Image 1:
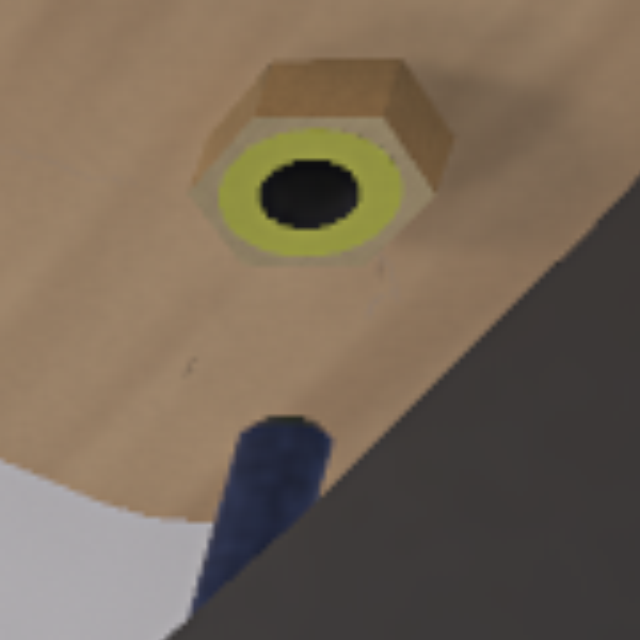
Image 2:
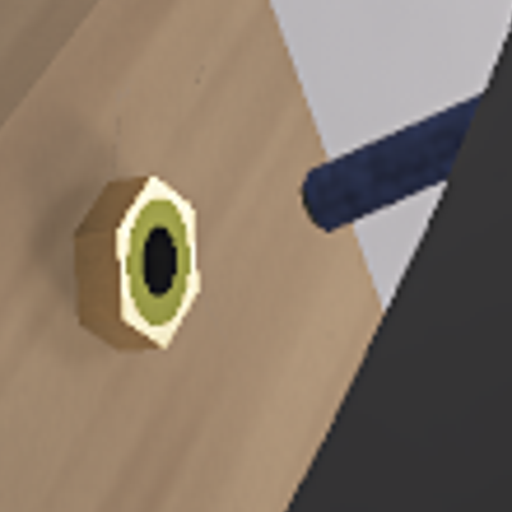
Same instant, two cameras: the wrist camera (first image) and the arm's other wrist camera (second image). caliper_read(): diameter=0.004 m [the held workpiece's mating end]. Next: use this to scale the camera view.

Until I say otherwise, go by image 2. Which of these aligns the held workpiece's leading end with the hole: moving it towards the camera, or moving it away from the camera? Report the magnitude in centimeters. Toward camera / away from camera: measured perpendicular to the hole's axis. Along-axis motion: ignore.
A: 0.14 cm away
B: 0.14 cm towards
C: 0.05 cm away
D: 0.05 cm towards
A

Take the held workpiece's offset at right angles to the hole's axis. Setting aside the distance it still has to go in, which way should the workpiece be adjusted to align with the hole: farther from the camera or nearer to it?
Farther

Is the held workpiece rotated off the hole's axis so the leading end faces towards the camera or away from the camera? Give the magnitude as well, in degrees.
towards, 7°

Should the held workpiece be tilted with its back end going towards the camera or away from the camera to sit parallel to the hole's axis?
towards

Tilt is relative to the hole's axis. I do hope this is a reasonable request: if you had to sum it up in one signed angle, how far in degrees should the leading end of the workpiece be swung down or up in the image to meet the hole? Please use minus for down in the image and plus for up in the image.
+16°

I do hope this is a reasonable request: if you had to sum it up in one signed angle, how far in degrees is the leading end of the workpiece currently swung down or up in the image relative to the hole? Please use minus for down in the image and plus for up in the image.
-16°

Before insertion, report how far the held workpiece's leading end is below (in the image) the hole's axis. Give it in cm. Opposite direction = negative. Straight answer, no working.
-0.23

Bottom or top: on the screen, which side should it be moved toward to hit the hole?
bottom
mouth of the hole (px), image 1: (309, 194)
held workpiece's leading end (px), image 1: (289, 427)
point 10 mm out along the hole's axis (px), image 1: (248, 370)
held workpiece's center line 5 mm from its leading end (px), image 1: (258, 536)
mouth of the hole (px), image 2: (158, 261)
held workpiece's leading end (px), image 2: (311, 204)
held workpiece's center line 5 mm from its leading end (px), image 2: (383, 172)
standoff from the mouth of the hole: 1.18 cm
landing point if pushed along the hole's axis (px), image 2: (146, 224)
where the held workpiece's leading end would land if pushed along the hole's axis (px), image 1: (359, 219)
